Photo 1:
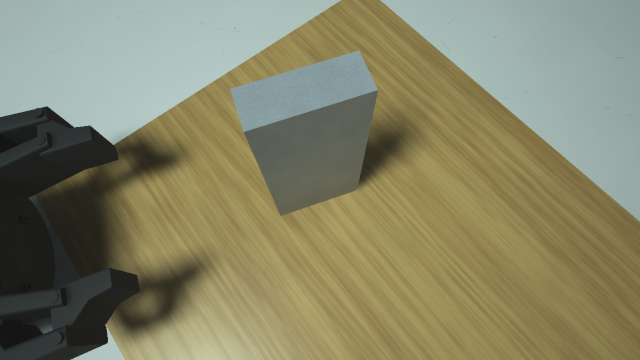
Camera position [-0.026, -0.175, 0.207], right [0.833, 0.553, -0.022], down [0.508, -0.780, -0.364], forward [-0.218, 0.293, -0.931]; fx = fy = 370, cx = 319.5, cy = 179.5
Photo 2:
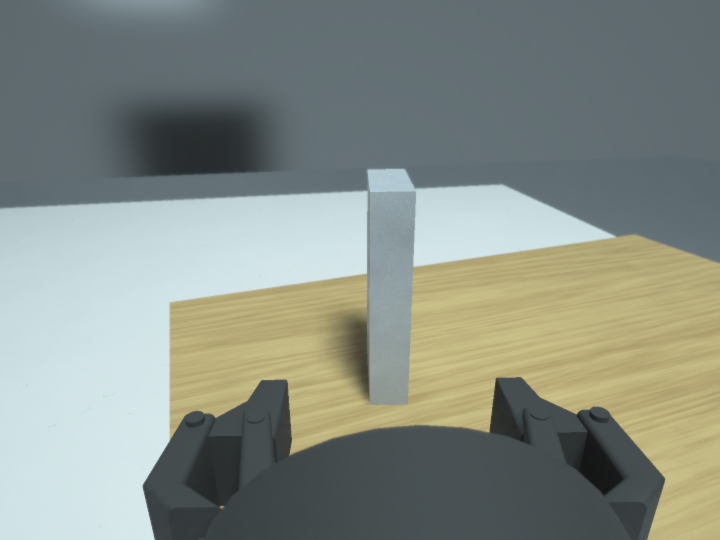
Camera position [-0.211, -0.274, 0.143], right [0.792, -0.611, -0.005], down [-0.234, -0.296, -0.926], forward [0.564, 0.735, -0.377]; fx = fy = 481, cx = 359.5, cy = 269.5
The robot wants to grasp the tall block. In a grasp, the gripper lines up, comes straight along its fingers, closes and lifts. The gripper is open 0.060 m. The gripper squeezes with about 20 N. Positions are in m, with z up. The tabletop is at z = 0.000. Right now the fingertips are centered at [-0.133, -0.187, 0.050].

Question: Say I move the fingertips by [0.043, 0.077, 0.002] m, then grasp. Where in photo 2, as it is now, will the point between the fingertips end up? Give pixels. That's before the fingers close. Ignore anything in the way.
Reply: [352, 285]

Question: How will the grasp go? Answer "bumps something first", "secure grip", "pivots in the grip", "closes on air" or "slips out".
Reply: secure grip

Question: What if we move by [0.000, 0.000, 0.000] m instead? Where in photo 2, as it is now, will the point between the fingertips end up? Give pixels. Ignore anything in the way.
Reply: [391, 411]

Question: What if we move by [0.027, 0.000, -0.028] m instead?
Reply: [448, 444]

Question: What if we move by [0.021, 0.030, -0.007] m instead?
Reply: [380, 362]
